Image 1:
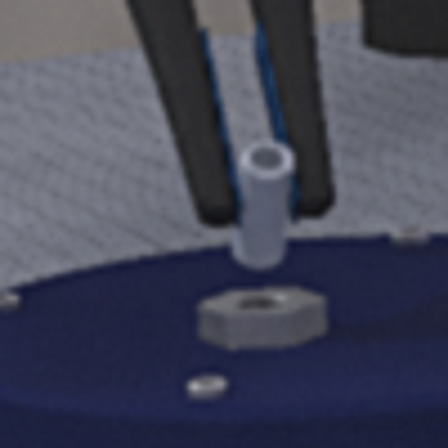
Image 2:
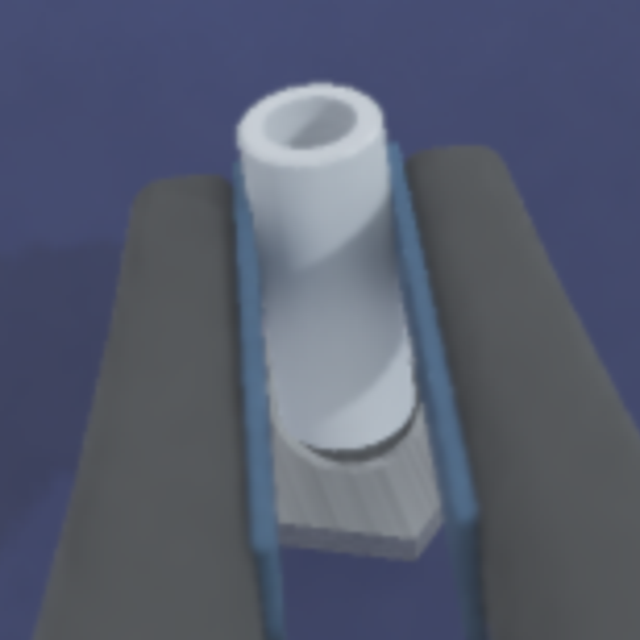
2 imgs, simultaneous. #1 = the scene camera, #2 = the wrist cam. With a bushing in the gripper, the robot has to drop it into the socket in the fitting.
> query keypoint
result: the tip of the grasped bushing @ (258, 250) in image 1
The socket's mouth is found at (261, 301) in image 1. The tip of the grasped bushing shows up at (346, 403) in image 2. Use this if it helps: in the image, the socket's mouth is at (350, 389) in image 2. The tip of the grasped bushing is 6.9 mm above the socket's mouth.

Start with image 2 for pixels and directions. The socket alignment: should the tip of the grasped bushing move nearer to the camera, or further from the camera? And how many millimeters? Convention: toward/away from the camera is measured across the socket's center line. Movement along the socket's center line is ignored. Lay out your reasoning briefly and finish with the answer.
Image 2: bottom at (346, 403), socket at (350, 389)
Image 1: bottom at (258, 250), socket at (261, 301)
Let g be the gap along the axis, d the offset away from image 2's camera, and s the offset to the right in image 2
s ≈ -0.3 mm
In image 2 it looks -0.7 mm out along the axis: 0.3 g + 0.95 d = -0.7
In image 1 it looks 7.4 mm out along the axis: 0.98 g - 0.21 d - 0.02 s = 7.4
Solving: g = 6.9 mm, d = -2.9 mm
=> 2.9 mm further

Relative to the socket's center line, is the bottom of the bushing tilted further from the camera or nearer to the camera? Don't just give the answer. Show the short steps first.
If it were straight, the bushing would be seen about 17° from end-on
It's seen about 51° from end-on
Its top leans 51 - 17 = 34° further from the camera, so its bottom points nearer to the camera
=> Nearer

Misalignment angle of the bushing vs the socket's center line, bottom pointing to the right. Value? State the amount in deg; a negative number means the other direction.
3
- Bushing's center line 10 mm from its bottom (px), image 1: (263, 199)
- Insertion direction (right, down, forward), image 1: [0.08, 0.96, 0.28]
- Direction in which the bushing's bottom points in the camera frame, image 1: [-0.01, 0.65, 0.76]
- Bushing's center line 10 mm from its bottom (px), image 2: (326, 250)
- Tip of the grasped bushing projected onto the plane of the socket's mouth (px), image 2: (348, 440)
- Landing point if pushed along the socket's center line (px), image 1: (260, 297)

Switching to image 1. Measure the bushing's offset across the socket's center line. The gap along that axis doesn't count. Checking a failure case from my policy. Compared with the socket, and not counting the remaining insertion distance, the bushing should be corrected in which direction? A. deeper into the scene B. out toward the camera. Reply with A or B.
B

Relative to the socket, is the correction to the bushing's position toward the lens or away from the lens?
Toward the lens
